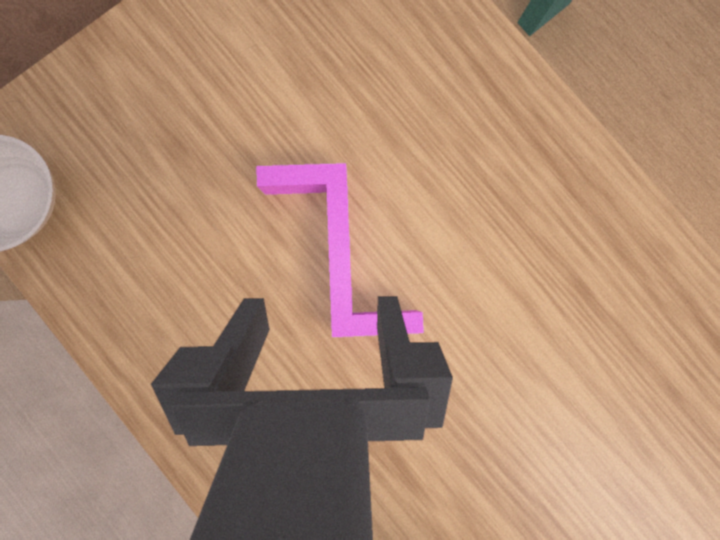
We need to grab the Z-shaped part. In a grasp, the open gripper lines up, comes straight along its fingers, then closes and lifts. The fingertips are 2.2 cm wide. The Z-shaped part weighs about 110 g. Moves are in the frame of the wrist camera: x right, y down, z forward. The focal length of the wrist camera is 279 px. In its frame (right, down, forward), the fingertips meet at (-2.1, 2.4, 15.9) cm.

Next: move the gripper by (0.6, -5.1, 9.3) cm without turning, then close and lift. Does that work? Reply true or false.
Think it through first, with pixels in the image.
Open fingertips: (309, 240) and (377, 239)
Their height above the table: 1.9 cm
Way in: clear.
The fingers overlap it by 1.2 cm from their tips.
Width at the pads: 1.7 cm
Once gripped, the pads press on it head-on.
Weight: about 110 g
Center of mass: (339, 250)
The pads can hold that.
Answer: true

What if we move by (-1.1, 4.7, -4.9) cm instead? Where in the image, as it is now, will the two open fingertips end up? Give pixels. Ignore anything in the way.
(200, 451) and (357, 447)

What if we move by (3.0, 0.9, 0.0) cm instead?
(320, 328) and (428, 326)

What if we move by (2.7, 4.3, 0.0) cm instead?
(315, 387) and (424, 384)

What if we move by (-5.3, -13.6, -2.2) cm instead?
(144, 41) and (271, 41)

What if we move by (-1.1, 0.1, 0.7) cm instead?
(253, 312) and (357, 310)

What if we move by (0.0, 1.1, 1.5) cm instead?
(276, 325) and (375, 323)

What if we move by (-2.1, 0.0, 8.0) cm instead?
(274, 298) and (347, 296)

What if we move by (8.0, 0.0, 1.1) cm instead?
(405, 309) and (505, 307)
